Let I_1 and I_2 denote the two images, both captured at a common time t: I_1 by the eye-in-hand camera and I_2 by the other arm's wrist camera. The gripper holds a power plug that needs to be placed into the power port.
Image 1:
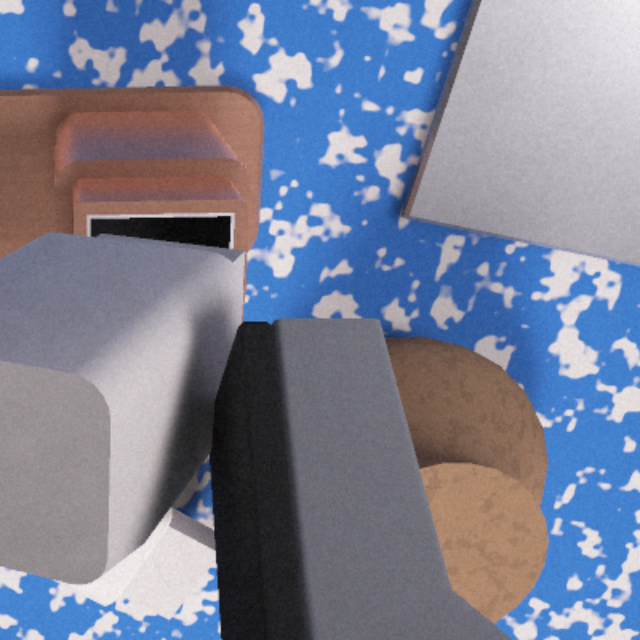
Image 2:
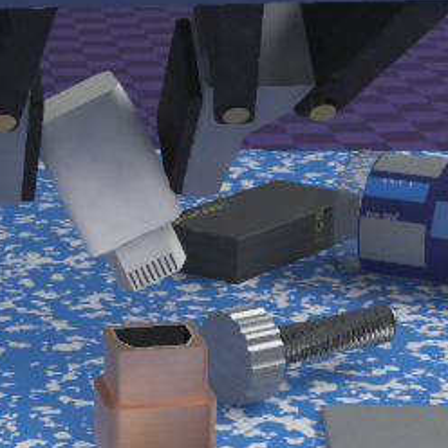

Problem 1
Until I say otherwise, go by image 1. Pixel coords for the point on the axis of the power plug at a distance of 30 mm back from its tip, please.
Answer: [28, 424]
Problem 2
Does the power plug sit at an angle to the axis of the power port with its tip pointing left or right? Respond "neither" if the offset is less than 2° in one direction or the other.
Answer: right
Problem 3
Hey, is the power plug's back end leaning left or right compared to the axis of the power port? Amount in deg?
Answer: left, 23.2°
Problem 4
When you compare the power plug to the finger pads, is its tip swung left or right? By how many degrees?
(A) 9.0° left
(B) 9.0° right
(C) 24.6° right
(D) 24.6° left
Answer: C
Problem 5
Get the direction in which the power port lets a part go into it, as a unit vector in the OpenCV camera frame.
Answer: [0.00, -0.38, 0.93]
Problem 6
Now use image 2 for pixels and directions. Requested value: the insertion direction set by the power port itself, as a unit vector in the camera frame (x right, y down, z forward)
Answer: [0.00, 0.90, 0.43]
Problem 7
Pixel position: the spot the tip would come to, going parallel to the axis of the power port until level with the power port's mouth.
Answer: [152, 334]
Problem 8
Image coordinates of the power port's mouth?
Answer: [154, 336]
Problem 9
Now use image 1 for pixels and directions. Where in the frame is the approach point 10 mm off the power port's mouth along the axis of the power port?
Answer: [168, 303]
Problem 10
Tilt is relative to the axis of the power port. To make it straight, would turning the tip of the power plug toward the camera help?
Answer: Yes
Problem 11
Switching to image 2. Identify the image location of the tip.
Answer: [153, 272]
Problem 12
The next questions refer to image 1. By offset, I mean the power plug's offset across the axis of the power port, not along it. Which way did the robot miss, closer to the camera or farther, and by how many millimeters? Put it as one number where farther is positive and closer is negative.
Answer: -1.2 mm
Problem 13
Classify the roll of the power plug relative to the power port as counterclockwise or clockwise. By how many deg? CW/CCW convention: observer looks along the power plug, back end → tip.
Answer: clockwise, 1.2°
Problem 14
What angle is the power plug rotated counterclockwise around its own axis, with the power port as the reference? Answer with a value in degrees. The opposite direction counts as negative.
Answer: -1.2
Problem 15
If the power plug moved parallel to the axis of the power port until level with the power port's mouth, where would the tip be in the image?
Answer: [159, 260]
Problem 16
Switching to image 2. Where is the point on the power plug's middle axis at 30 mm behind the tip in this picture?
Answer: [86, 131]
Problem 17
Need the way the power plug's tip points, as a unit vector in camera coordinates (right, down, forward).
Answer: [0.40, 0.79, 0.46]
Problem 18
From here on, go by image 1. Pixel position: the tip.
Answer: [170, 299]
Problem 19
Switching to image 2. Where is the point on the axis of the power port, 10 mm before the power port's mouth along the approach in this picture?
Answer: [154, 286]
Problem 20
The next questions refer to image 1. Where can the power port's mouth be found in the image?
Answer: [159, 272]
